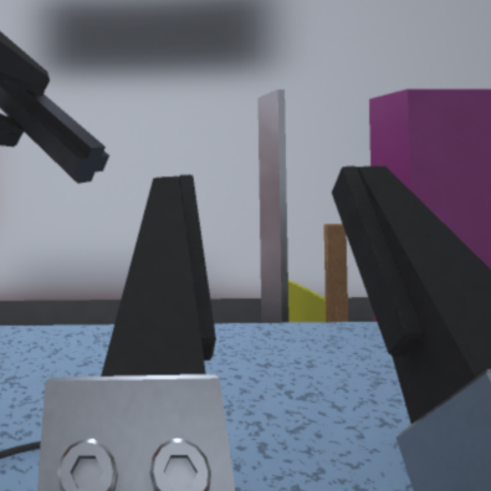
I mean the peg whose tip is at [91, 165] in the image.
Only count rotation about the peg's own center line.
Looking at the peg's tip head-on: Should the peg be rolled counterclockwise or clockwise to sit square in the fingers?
Clockwise
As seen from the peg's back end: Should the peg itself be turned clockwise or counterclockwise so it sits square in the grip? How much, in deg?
Counterclockwise, 11°
